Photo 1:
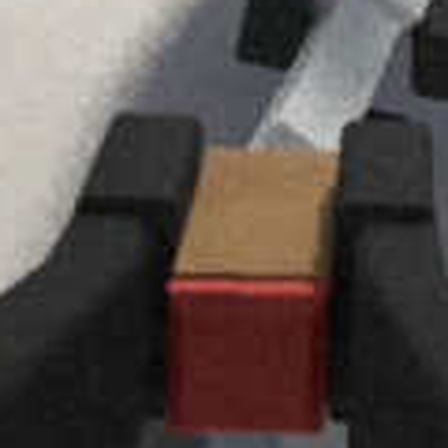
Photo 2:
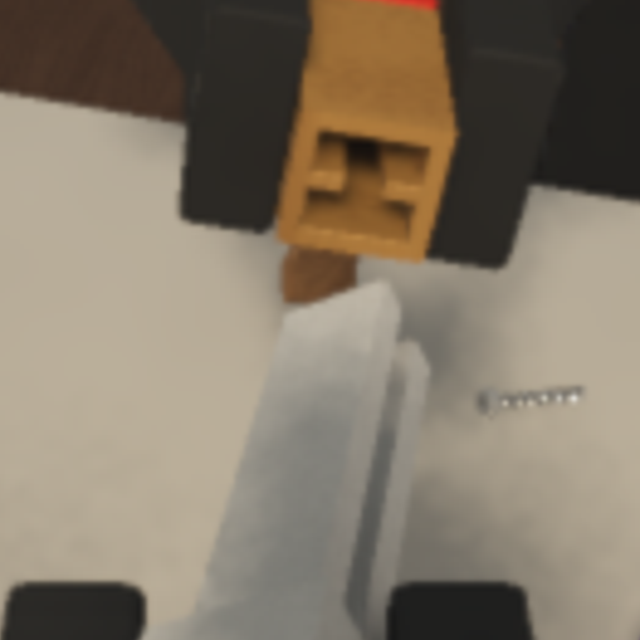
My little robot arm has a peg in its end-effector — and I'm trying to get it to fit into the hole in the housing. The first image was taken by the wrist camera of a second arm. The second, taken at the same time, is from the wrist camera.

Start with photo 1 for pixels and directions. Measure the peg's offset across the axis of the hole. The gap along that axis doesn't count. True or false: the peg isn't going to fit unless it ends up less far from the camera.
True

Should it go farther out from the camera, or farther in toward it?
Farther in toward the camera, 4.1 mm.
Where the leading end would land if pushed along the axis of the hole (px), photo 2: [352, 226]

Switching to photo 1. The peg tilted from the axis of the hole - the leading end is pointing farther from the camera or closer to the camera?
Farther

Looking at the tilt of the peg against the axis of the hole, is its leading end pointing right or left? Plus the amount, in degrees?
9° left

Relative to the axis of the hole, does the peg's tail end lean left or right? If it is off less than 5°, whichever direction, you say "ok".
Right
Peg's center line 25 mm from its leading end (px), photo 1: [330, 82]
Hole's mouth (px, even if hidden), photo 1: [273, 210]
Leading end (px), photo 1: [287, 170]
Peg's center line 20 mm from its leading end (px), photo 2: [328, 465]

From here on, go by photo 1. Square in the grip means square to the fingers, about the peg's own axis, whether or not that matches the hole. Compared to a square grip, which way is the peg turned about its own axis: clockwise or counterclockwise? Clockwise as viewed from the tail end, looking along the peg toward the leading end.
Counterclockwise
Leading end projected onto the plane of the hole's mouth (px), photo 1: [275, 245]
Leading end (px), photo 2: [358, 339]

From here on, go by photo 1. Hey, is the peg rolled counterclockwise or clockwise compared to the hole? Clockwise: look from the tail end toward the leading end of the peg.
Counterclockwise

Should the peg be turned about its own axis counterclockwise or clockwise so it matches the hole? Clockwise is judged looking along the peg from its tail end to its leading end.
Clockwise
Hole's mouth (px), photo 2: [364, 188]
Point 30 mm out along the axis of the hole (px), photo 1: [292, 102]
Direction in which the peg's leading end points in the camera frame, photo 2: [0.16, -0.50, 0.85]
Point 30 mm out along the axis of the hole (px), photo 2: [375, 373]
